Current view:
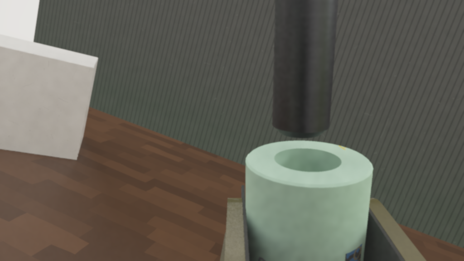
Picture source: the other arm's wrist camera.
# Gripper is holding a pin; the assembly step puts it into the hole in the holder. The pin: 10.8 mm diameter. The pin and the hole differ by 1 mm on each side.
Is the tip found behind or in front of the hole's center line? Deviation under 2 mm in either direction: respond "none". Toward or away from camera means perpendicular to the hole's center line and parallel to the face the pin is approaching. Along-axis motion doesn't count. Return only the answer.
none
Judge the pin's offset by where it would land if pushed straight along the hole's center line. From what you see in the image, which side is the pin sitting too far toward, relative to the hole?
The left
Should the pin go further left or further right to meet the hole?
right
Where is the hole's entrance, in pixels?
(307, 159)
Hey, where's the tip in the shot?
(300, 132)
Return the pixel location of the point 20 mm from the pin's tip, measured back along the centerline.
(305, 24)
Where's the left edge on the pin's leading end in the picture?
(279, 131)
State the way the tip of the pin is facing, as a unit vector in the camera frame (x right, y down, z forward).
[0.01, 0.96, 0.28]
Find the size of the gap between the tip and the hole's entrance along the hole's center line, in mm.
5.2 mm
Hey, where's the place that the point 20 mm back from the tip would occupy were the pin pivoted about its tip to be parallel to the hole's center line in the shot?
(304, 24)
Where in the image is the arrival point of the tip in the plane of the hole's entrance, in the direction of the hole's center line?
(299, 157)
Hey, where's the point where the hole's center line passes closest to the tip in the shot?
(308, 133)
